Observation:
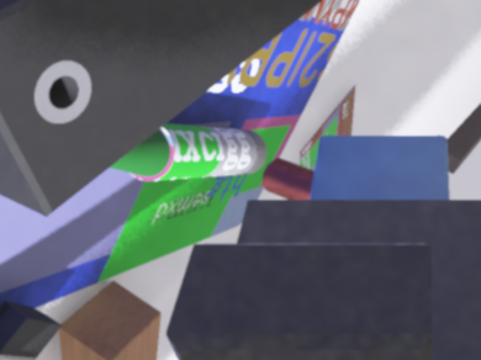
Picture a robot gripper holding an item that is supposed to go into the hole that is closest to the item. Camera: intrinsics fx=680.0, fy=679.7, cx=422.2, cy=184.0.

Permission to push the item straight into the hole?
Yes. It's lined up and straight, so push it straight in.
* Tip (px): (270, 173)
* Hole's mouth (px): (63, 92)
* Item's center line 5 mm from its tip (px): (297, 183)
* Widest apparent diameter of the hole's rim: 34 px
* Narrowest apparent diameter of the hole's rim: 29 px
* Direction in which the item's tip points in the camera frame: [-0.89, -0.32, 0.33]
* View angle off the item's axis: 58 degrees
